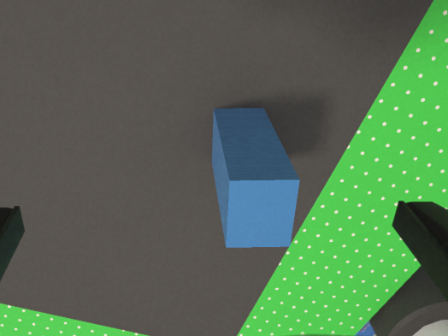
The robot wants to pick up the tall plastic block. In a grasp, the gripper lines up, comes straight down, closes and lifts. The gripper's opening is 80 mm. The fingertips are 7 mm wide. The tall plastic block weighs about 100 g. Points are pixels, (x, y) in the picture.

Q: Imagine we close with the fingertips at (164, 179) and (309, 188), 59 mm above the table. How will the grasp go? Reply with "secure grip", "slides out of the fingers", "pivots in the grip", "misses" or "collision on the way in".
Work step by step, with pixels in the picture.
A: Way in: clear.
The fingers overlap it by 30 mm from their tips.
Width at the pads: 34 mm
Once gripped, the pads press on it head-on.
Weight: about 100 g
Center of mass: (247, 169), 2 mm horizontally from the middle of where it's gripped
The pads can hold that.
Answer: secure grip
